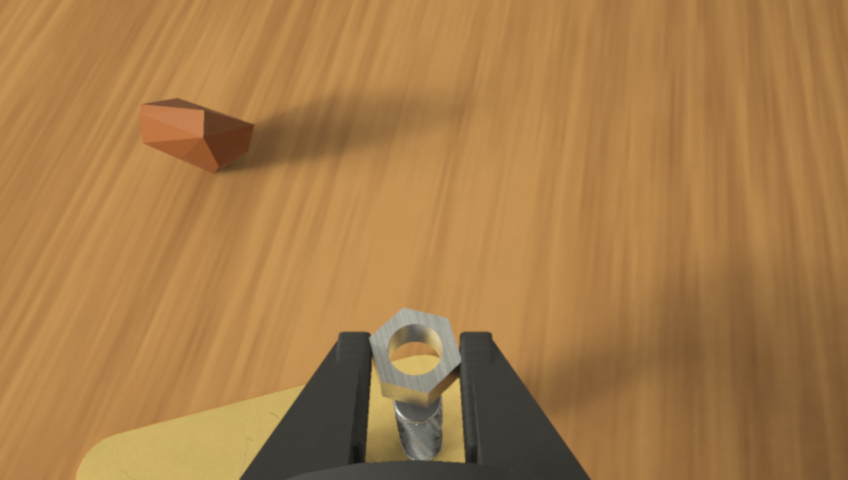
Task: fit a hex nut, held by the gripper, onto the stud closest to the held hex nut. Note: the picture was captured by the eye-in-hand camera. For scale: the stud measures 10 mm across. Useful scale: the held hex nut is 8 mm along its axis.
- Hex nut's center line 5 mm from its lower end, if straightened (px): [414, 356]
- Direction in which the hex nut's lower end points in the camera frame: [-0.01, 0.53, 0.85]
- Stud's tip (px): [417, 398]
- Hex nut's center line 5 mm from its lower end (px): [415, 356]
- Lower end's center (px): [415, 365]
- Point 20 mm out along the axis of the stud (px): [413, 360]
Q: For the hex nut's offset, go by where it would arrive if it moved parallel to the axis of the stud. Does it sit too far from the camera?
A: Yes.
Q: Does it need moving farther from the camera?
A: No.
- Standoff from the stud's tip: 2.4 mm
